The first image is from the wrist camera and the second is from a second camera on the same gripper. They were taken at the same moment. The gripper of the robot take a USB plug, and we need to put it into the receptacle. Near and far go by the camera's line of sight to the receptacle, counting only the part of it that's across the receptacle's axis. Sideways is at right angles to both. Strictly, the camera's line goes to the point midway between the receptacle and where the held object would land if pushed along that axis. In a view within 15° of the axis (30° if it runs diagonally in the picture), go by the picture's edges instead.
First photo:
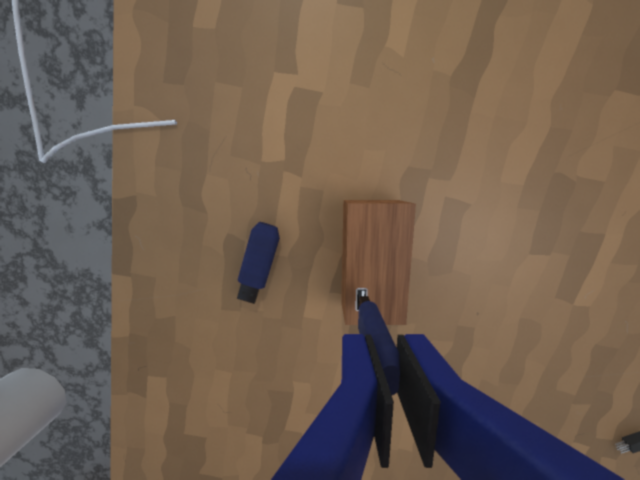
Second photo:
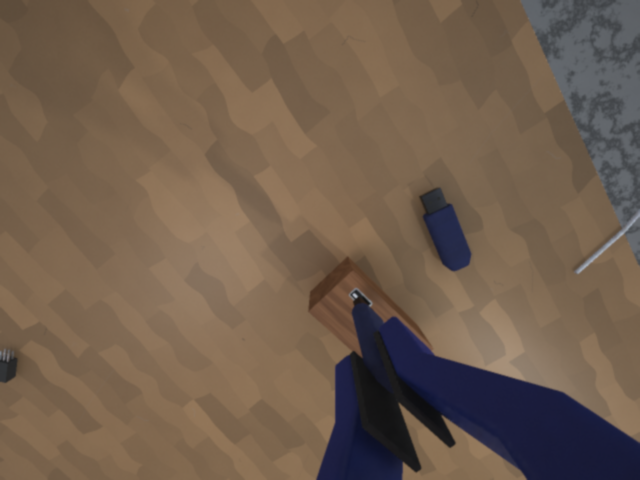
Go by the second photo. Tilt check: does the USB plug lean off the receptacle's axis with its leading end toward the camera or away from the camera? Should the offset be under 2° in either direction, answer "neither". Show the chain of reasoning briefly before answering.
Leading end at [363, 305]
20 mm back along its center line: [370, 326]
If it were straight, that would be at [370, 326]
The difference has a component of 0.0 px toward the camera
At about 1.99 px/mm, that's 0.0 / 1.99 = 0.0 mm
Its back end leans asin(0.0 / 20) = 0° that way
Answer: neither

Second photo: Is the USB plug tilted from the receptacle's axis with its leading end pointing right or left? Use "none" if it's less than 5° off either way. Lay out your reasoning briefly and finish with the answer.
Leading end at [363, 305]
20 mm back along its center line: [370, 326]
If it were straight, that would be at [370, 326]
The difference has a component of 0.0 px right
At about 2.22 px/mm, that's 0.0 / 2.22 = 0.0 mm
Its back end leans asin(0.0 / 20) = 0° that way
Answer: none

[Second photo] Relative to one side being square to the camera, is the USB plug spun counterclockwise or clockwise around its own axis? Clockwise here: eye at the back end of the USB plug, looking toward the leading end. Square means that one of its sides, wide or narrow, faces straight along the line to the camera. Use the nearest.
Counterclockwise
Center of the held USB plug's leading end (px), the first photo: [363, 306]
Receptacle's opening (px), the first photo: [361, 299]
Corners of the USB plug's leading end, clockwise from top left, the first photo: [359, 295], [368, 295], [367, 316], [358, 316]
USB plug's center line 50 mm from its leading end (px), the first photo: [388, 375]
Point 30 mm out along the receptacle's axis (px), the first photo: [372, 329]
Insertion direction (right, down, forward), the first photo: [0.00, -0.22, 0.98]
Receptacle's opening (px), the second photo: [360, 299]
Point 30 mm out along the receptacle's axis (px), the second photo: [371, 329]
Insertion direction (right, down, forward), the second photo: [0.00, -0.22, 0.98]
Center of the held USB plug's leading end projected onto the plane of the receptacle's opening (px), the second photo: [361, 299]
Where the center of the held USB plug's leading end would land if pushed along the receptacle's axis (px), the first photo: [361, 299]

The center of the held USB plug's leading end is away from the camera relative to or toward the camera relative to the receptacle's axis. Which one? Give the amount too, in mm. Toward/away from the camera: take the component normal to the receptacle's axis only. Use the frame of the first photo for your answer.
Toward, 0.2 mm
